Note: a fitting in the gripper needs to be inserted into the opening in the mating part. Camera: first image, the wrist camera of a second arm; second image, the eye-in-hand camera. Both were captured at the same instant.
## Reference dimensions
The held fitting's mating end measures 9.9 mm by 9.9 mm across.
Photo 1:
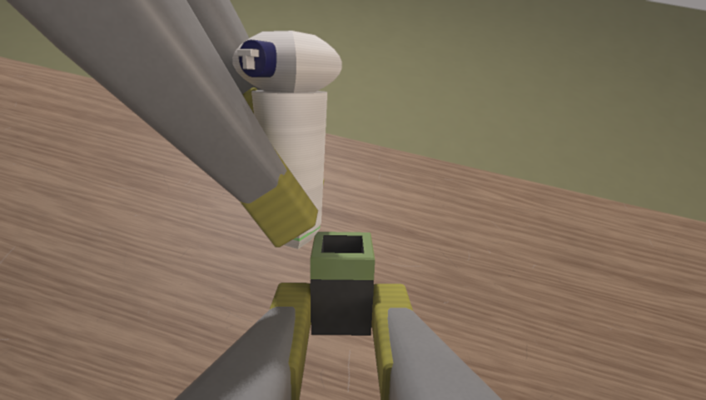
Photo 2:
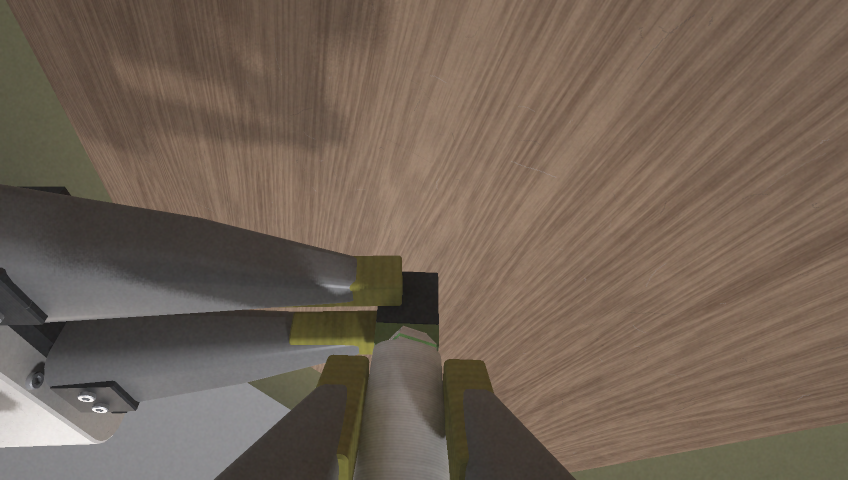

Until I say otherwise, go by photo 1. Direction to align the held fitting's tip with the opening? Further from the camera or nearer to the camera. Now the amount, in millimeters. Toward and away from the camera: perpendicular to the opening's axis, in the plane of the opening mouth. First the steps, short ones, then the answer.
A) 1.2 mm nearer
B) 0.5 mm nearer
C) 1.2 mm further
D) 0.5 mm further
Photo 1: tip at (295, 241), opening at (342, 243)
Photo 2: tip at (408, 335), opening at (405, 360)
Let g be the gap along the axis, d the offset away from photo 1's camera, and s the offset to the right in photo 1
s ≈ -13.0 mm
In photo 1 it looks 0.2 mm out along the axis: 0.9 g + 0.44 d + 0.03 s = 0.2
In photo 2 it looks 0.3 mm across the axis (right is positive): 1.0 d + 0.07 s = 0.3
Solving: g = 0.1 mm, d = 1.2 mm
Answer: A

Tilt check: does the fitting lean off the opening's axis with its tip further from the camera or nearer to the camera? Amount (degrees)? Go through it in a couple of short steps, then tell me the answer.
If it were straight, the fitting would be seen about 65° from end-on
It's seen about 65° from end-on
Its back end leans 65 - 65 = 0°
Answer: 0°

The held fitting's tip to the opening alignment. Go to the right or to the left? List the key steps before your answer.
Tip at (295, 241), opening at (342, 243)
Gap along the axis ≈ 0.1 mm
Pushed straight in, it lands at (295, 242)
Its miss has a component of 47.8 px to the left
Scale that way ≈ 3.67 px/mm
Offset = 47.8 / 3.67 = 13.0 mm
Answer: right

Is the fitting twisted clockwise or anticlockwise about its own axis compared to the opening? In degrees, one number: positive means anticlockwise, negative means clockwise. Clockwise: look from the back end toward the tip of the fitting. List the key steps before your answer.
Across its tip, its midline runs from (285, 239) to (304, 244)
Matched to the opening, that would run from (283, 241) to (306, 242)
So it's rolled about 28° clockwise
Answer: -28

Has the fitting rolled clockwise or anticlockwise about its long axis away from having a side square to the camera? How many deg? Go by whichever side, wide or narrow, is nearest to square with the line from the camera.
36° clockwise

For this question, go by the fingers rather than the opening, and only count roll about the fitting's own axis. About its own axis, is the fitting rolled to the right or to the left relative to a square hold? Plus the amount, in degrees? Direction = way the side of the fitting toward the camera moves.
28° left
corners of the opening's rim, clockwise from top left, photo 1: (323, 234), (362, 235), (364, 253), (320, 252)
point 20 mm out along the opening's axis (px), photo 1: (344, 172)
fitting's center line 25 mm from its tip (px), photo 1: (292, 151)
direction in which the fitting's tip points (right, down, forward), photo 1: [-0.03, 0.95, 0.33]
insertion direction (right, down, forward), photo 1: [-0.03, 0.95, 0.33]
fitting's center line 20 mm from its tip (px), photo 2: (404, 418)
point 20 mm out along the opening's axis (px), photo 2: (402, 439)
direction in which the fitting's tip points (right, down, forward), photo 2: [0.01, -0.73, 0.68]
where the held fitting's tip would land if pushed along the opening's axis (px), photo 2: (408, 334)

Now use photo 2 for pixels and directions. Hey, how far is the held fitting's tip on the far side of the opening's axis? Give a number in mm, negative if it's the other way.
-13.1
